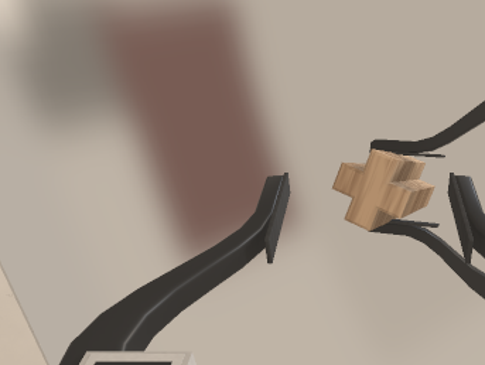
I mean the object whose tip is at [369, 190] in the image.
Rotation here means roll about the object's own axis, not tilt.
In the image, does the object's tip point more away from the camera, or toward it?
Toward
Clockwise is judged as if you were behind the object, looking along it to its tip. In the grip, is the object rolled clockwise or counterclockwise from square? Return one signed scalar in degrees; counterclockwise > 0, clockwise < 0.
18
